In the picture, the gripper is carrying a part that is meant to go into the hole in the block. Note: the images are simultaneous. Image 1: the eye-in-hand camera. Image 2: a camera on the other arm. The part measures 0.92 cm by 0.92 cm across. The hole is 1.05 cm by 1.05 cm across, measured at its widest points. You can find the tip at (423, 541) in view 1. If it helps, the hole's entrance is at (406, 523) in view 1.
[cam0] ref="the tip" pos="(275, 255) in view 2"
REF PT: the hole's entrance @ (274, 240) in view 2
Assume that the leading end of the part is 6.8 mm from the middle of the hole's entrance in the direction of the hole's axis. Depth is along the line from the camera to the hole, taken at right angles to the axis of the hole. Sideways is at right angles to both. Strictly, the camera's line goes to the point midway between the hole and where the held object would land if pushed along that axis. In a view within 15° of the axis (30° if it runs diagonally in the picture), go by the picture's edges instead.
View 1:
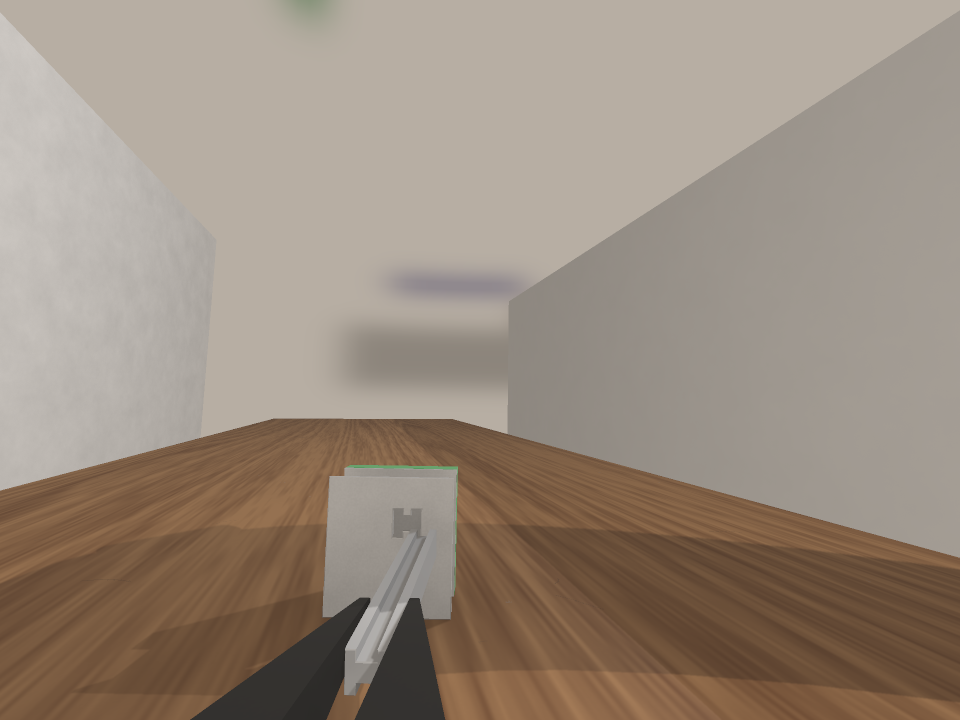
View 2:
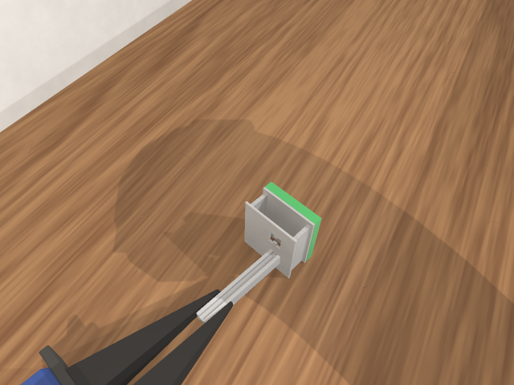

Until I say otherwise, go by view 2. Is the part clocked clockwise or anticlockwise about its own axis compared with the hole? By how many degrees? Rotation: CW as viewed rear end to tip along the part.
Anticlockwise, 1°

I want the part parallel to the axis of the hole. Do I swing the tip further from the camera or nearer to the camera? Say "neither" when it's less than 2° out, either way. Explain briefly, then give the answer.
If it were straight, the part would be seen about 65° from end-on
It's seen about 69° from end-on
Its rear end leans 69 - 65 = 4° further from the camera, so its tip points nearer to the camera
Answer: Further
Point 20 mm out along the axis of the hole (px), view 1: (396, 541)
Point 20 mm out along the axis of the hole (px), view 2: (255, 257)
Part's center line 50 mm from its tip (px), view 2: (221, 302)
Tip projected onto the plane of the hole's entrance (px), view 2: (281, 250)
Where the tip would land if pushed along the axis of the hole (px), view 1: (426, 535)
